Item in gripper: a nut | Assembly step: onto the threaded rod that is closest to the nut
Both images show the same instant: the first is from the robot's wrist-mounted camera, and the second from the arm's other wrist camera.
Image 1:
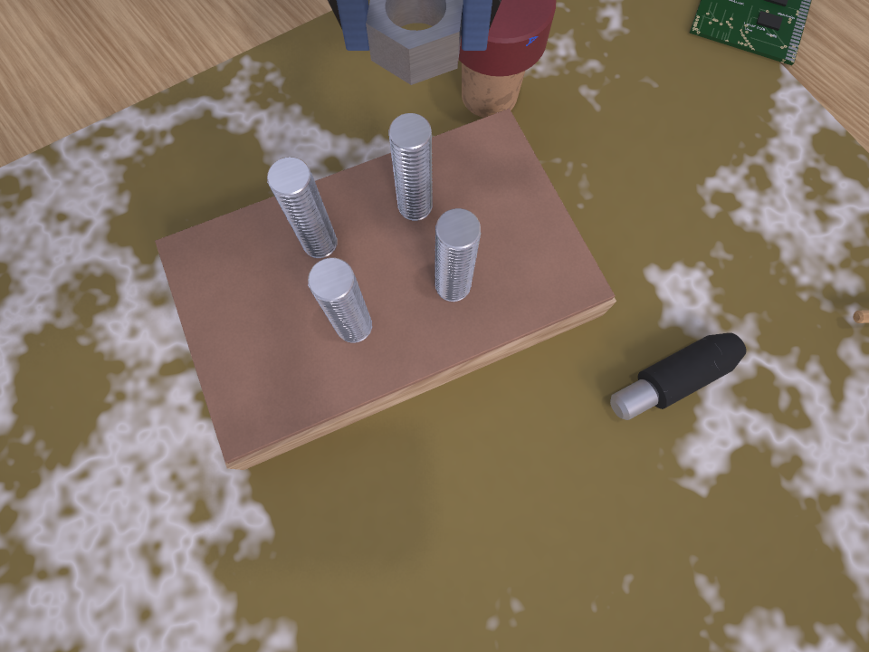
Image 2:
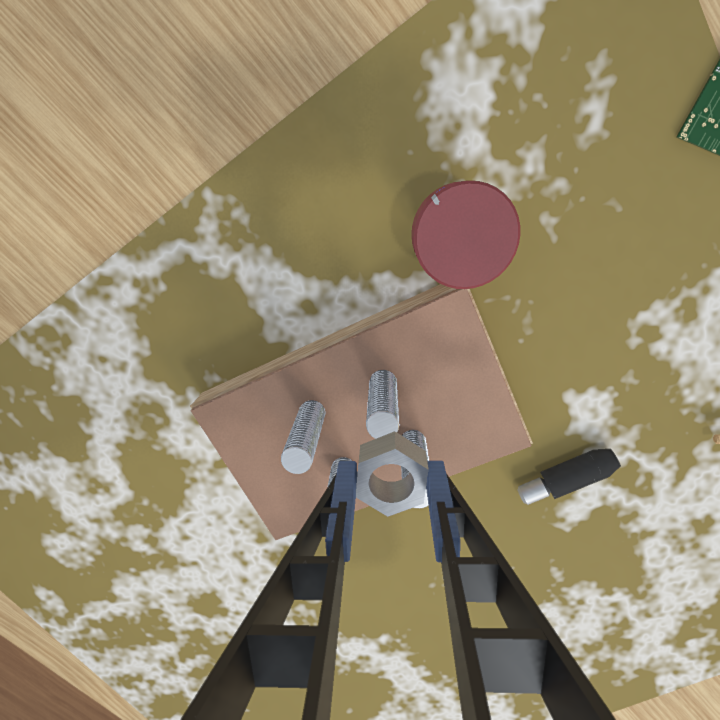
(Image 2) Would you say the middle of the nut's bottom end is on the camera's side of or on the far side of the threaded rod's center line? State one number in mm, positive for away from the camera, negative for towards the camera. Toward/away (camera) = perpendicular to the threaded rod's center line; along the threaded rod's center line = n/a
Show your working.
Image 2: leading end at (391, 463), threaded rod at (382, 426)
Image 1: leading end at (417, 45), threaded rod at (410, 130)
Let g be the gap along the axis, d the offset away from image 2's camera, and s the offset to the right in image 2
s ≈ 2.7 mm
In image 2 it looks 10.9 mm out along the axis: 0.47 g + 0.88 d - 0.01 s = 10.9
In image 1 it looks 17.7 mm out along the axis: 0.6 g - 0.8 d - 0.07 s = 17.7
Solving: g = 27.1 mm, d = -2.0 mm
So: -2.0

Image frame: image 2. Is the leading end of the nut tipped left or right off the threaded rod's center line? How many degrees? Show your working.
Leading end at (391, 463)
10 mm back along its center line: (391, 483)
If it were straight, that would be at (391, 483)
The difference has a component of 0.0 px right
At about 3.61 px/mm, that's 0.0 / 3.61 = 0.0 mm
Its rear end leans asin(0.0 / 10) = 0° that way
So: 0 degrees

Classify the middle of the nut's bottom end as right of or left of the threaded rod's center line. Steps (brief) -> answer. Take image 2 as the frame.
Leading end at (391, 463), threaded rod at (382, 426)
Gap along the axis ≈ 27.0 mm
Pushed straight on, it lands at (390, 421)
Its miss has a component of 7.6 px right
Scale that way ≈ 2.84 px/mm
Offset = 7.6 / 2.84 = 2.7 mm
So: Right
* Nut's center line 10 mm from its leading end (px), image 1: (415, 6)
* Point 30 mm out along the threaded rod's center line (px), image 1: (404, 41)
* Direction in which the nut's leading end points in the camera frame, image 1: [0.00, 0.28, 0.96]
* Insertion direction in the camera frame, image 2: [0.05, -0.34, 0.94]
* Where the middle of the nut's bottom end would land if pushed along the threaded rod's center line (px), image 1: (420, 124)

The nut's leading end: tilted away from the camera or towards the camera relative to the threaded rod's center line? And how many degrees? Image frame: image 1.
0 degrees

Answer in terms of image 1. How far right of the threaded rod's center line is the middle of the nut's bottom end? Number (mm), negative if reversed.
2.8

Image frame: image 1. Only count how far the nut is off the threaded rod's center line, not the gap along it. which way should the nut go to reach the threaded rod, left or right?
left
